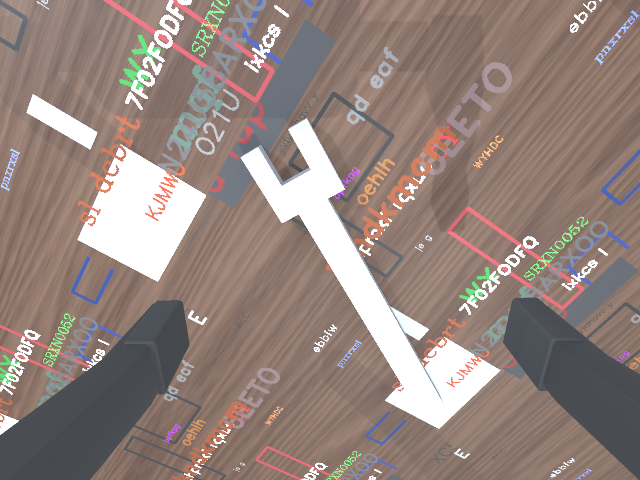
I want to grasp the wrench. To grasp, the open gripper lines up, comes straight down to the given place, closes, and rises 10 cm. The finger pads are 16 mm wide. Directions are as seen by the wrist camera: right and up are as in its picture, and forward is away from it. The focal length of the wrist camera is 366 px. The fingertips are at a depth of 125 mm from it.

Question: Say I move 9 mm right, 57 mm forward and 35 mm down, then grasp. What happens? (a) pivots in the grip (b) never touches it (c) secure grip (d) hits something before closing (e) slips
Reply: c

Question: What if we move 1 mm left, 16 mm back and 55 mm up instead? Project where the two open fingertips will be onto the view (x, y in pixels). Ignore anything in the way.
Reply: (161, 150) and (529, 148)
